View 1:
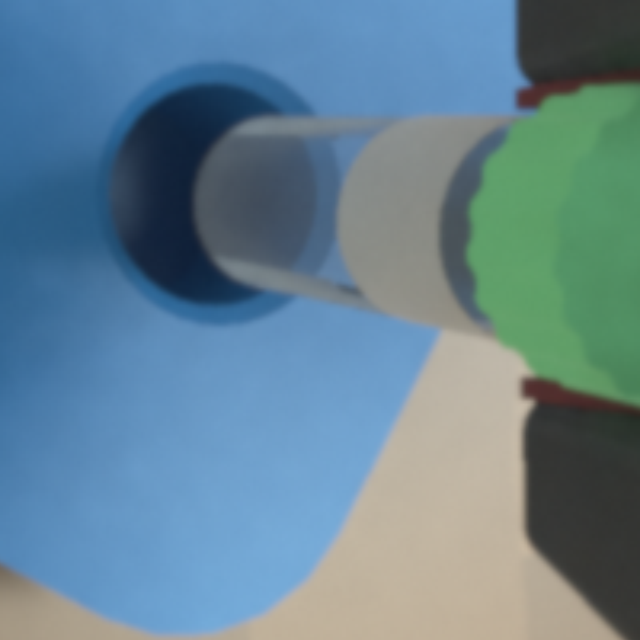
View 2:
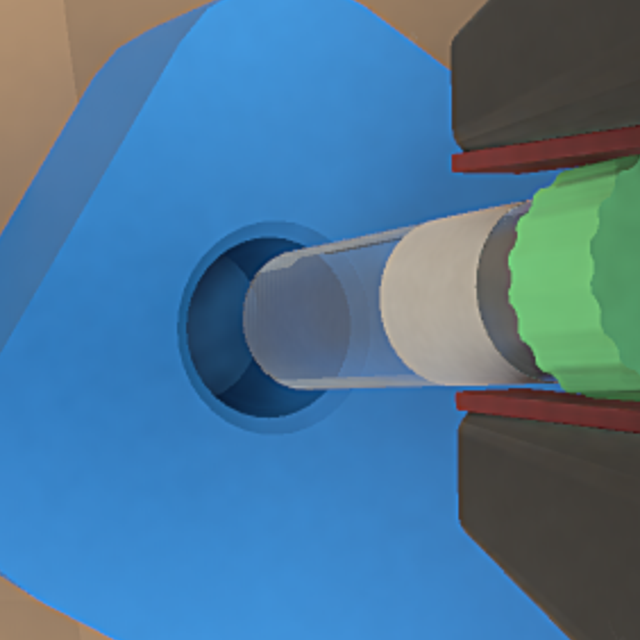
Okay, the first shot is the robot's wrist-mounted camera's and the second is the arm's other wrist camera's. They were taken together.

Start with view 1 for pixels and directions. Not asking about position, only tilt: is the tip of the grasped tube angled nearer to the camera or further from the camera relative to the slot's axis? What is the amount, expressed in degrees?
further, 1 degree
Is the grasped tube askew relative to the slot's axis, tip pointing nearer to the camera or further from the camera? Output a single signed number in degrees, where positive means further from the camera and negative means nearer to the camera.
1
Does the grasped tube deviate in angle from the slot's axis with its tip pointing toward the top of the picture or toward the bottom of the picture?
up
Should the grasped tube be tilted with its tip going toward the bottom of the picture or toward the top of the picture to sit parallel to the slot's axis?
down
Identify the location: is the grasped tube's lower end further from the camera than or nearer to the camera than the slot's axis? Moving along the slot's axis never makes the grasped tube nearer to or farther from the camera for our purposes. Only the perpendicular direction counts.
further
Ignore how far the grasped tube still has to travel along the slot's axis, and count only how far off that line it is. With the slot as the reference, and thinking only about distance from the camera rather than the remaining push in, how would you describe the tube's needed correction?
Closer to the camera
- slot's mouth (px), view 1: (223, 193)
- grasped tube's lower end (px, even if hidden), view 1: (269, 201)
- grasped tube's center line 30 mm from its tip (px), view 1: (544, 232)
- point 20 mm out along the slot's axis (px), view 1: (377, 180)
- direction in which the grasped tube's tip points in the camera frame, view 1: [-0.41, -0.04, 0.91]
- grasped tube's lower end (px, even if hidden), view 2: (300, 320)
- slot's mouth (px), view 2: (277, 327)
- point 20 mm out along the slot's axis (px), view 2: (414, 334)
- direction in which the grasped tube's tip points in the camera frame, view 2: [-0.45, 0.10, 0.89]
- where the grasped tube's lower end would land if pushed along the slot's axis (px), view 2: (268, 319)
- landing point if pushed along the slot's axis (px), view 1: (233, 204)
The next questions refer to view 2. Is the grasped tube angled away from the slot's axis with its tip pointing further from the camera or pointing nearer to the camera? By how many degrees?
nearer, 1 degree
